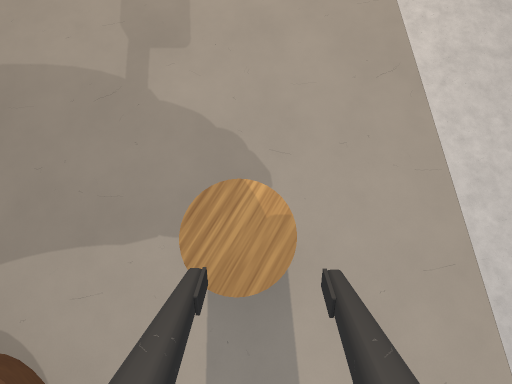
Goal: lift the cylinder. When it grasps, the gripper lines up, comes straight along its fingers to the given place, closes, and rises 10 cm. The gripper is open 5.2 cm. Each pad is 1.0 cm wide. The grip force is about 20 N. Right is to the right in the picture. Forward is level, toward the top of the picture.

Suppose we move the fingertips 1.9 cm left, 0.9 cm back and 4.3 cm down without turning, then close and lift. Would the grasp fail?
Yes

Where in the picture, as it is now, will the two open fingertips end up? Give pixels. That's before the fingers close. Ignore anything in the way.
(189, 290) and (276, 291)

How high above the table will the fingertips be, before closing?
3.9 cm

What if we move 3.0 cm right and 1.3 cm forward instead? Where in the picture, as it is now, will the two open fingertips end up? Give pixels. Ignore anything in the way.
(273, 246) and (385, 247)

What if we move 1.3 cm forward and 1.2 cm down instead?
(213, 249) and (314, 249)

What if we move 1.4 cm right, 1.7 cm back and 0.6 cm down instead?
(237, 313) and (351, 315)
